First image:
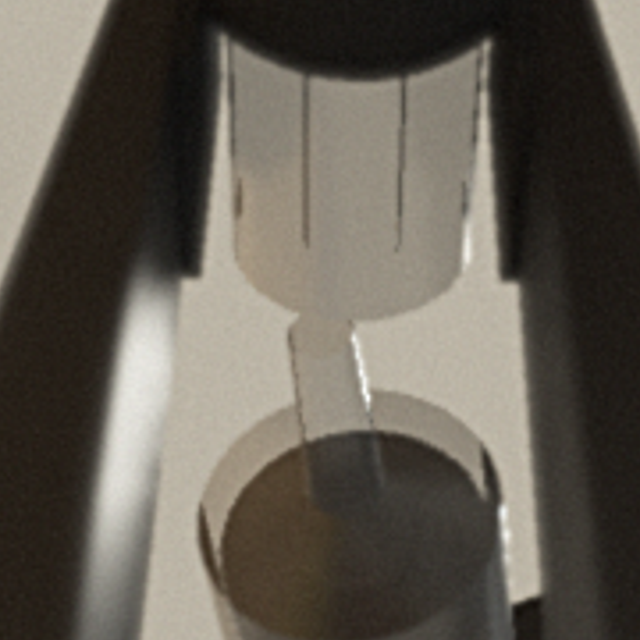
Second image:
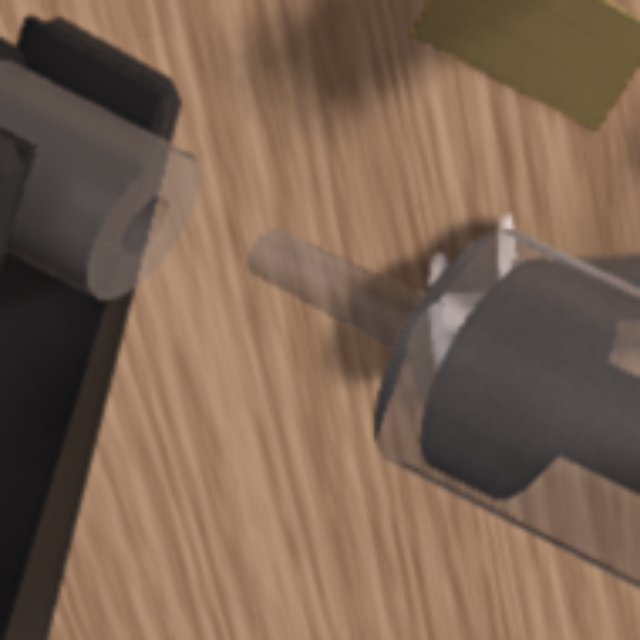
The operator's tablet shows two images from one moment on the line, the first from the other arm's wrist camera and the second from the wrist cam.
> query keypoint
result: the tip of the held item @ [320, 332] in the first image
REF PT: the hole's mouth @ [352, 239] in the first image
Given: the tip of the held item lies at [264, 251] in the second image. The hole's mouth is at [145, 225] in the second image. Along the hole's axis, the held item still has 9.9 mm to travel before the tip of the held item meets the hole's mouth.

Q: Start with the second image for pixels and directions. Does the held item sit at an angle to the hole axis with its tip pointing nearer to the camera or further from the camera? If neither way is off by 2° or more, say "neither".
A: Further
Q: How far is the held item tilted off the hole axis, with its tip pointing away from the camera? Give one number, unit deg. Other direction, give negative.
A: 8
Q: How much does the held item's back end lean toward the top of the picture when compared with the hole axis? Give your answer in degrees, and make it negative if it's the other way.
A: 1
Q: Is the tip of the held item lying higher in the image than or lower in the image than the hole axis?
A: Higher
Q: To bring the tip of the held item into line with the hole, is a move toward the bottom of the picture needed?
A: Yes
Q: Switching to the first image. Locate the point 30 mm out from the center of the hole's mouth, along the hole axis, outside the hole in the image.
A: [346, 557]
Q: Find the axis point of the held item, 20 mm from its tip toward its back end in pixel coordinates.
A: [350, 512]
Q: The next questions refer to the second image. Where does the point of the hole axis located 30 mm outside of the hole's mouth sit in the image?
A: [450, 383]
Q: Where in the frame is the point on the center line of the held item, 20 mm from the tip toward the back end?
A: [459, 347]
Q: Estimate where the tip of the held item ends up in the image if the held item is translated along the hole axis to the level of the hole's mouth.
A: [164, 199]
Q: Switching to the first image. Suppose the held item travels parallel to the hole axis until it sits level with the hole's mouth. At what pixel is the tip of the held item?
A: [321, 217]
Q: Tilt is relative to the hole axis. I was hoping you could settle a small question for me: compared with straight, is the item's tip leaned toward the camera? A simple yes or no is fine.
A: Yes
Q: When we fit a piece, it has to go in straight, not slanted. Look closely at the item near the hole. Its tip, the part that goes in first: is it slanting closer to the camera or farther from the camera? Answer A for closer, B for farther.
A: A
